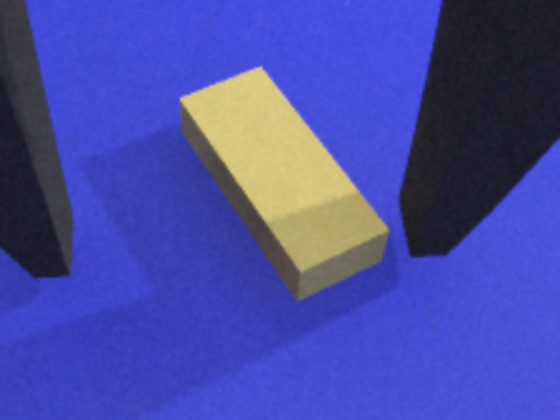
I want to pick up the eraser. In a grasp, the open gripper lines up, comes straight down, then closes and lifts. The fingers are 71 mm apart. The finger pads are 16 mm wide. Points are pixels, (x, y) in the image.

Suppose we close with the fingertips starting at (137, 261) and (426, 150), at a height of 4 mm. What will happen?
It's held firmly, and lifts cleanly.
